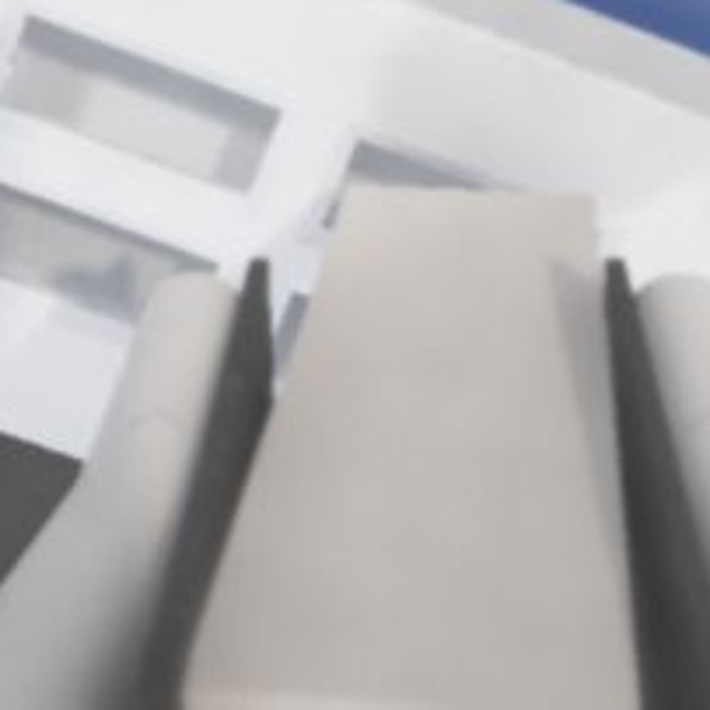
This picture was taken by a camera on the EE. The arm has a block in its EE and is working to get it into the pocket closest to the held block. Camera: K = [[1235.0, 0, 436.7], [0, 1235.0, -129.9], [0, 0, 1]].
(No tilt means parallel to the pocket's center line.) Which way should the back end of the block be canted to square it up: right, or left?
It should be canted right.
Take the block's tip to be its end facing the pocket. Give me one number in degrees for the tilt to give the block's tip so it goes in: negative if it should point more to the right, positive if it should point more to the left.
+4°
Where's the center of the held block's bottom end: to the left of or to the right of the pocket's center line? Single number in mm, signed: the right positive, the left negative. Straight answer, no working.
1
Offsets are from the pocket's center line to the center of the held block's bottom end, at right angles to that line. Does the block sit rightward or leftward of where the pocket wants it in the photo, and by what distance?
Rightward, 1 mm
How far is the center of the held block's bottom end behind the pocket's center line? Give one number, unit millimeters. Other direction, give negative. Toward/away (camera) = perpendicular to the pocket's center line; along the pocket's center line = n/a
-3
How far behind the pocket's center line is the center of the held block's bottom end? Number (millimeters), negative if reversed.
-3
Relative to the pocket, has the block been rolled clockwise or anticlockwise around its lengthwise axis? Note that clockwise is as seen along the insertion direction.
Anticlockwise
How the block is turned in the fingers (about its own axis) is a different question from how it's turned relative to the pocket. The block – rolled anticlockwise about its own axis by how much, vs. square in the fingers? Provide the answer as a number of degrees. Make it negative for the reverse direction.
0
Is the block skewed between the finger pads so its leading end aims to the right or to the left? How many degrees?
Right, 5°
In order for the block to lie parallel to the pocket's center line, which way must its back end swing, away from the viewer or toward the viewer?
Away
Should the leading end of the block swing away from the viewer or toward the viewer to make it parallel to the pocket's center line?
Toward
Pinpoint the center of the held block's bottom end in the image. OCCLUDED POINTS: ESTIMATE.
(470, 220)
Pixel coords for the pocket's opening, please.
(461, 235)
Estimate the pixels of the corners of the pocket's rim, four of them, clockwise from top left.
(356, 143), (605, 238), (563, 323), (318, 232)
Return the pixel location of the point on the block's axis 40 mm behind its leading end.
(419, 651)
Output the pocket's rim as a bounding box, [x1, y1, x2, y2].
[318, 143, 605, 323]
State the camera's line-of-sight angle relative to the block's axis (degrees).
28°
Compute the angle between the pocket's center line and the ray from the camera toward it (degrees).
30°
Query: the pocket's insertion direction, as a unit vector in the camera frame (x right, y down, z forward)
[0.02, -0.24, 0.97]
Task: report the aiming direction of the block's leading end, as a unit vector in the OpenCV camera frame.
[0.08, -0.21, 0.97]
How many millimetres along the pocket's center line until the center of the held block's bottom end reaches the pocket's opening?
4 mm
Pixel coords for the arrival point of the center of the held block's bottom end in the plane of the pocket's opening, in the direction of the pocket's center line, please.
(470, 196)
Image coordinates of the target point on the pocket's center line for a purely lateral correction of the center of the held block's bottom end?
(461, 261)
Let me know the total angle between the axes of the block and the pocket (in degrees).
4°
